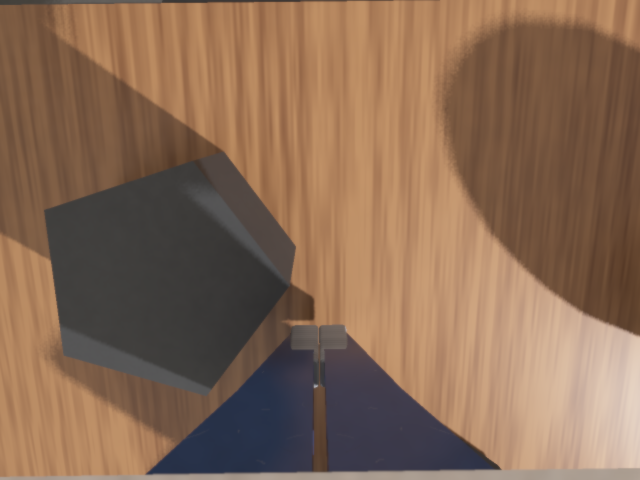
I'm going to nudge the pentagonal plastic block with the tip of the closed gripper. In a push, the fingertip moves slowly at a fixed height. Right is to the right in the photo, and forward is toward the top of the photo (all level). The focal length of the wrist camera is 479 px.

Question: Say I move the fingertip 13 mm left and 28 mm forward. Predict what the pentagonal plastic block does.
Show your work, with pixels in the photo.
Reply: The push goes from [318, 336] to [273, 246].
In the photo, it goes mostly up.
The center of mass is at [181, 263]. Projected to the push's height, it's at [192, 252].
The push's line passes right of the center of mass.
Pushing up, right of the center of mass, turns it counterclockwise.
Answer: It slides, and turns counterclockwise by about 25° (seen from above).

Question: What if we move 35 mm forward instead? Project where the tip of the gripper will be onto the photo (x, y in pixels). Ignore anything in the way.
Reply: [318, 224]
